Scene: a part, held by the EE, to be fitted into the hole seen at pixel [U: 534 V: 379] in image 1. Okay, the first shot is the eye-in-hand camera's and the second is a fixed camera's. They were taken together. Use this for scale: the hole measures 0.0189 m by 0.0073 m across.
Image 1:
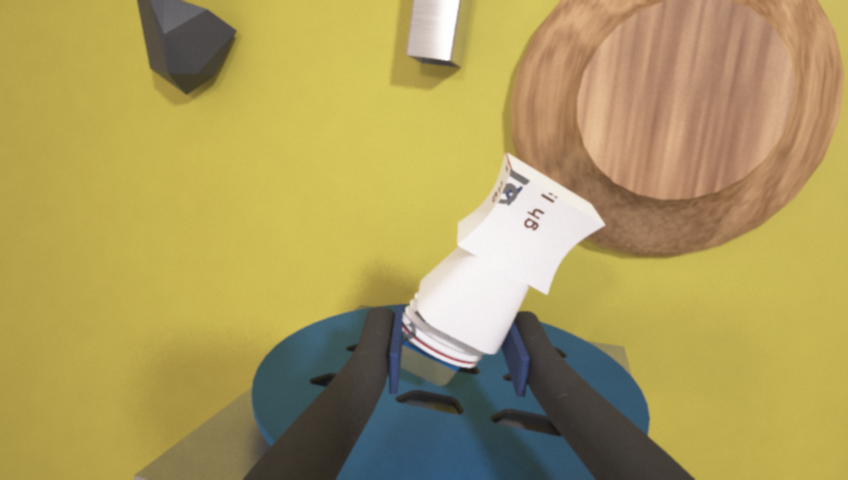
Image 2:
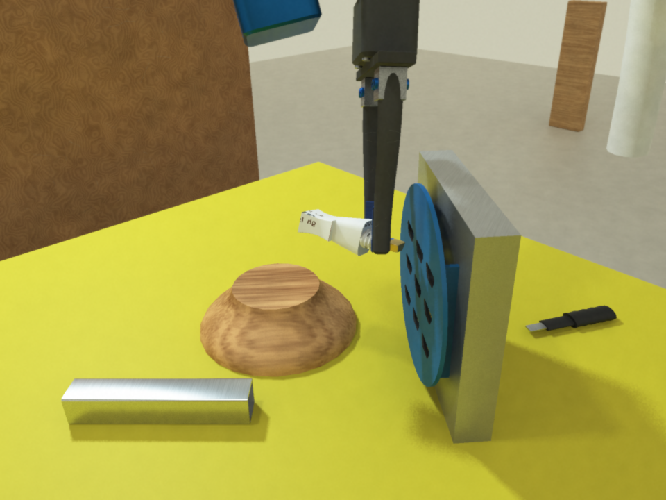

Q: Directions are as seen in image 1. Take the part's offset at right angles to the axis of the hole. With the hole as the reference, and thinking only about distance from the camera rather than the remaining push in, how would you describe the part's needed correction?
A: Further from the camera
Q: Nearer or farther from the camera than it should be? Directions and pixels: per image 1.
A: nearer
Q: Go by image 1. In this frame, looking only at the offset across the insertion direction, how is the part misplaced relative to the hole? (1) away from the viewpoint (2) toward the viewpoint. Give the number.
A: 2
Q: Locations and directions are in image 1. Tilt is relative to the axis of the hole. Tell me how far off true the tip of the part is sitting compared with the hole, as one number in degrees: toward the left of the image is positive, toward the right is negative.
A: 29°
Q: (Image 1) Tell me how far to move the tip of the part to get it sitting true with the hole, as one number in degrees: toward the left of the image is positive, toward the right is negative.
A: -29°
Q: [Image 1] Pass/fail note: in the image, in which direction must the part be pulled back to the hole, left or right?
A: Right
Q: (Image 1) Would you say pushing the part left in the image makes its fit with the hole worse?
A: Yes
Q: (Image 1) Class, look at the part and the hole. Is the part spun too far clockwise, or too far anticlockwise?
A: anticlockwise
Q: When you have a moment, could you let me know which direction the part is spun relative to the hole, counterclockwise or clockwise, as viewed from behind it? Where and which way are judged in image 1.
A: Counterclockwise
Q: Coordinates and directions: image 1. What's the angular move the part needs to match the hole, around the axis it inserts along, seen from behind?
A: 17 degrees clockwise
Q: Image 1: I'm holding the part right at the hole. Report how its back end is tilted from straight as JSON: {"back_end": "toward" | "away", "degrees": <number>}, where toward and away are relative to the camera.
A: {"back_end": "toward", "degrees": 11}
